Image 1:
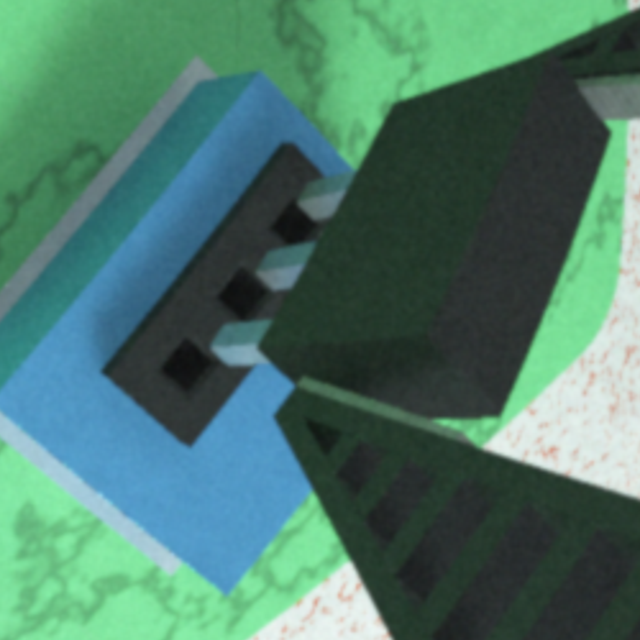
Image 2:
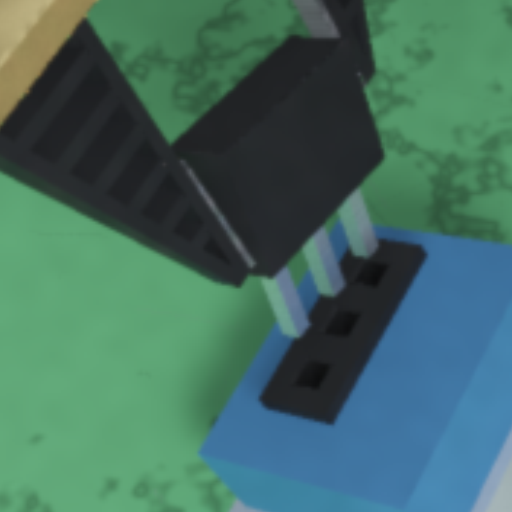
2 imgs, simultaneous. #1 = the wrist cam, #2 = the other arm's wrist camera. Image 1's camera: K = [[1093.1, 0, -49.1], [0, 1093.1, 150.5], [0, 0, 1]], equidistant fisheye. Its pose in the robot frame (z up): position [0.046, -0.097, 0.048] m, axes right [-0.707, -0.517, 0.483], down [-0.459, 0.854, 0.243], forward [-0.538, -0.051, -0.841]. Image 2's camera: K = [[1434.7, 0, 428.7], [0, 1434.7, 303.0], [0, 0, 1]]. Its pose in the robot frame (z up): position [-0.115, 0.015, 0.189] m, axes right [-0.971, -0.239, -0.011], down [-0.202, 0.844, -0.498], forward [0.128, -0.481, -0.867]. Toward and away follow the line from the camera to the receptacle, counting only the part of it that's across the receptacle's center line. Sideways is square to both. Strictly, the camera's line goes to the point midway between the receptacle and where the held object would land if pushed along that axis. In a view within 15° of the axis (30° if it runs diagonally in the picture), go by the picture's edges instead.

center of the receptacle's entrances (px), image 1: x=244, y=294
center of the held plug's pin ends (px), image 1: x=271, y=270
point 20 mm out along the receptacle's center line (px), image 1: x=324, y=312
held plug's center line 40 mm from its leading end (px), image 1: x=510, y=227
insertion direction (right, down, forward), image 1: [-0.22, 0.01, 0.98]
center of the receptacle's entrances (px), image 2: x=341, y=320
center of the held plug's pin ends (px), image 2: x=332, y=289
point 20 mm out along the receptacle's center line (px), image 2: x=296, y=254
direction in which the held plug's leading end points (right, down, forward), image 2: [0.25, 0.77, 0.59]
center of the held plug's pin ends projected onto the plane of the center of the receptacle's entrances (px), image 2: x=343, y=305
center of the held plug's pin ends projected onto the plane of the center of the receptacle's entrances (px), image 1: x=252, y=267
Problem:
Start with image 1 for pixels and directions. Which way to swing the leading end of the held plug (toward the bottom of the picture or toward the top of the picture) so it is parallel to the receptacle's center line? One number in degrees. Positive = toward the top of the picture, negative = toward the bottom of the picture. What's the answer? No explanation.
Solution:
12.0
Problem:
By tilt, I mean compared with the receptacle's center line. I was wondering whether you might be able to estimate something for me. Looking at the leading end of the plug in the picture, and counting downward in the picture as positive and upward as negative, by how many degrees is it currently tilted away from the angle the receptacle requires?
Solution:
+12.0°
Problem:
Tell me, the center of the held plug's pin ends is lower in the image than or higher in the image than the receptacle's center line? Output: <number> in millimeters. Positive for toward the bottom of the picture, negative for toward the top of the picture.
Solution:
-4
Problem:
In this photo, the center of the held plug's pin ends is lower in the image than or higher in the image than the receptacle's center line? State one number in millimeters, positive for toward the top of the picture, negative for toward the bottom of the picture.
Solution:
4
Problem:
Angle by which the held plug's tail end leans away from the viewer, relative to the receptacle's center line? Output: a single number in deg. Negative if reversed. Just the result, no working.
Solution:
6.5
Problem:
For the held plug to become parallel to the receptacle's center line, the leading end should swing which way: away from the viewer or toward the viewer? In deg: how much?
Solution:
away, 6.5 degrees
